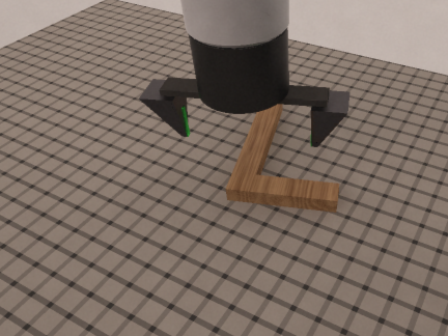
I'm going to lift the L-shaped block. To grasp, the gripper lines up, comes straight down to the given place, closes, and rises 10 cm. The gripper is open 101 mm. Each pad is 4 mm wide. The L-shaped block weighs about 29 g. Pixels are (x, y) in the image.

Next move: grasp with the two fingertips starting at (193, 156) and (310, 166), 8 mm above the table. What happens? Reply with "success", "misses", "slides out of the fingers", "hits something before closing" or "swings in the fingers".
success
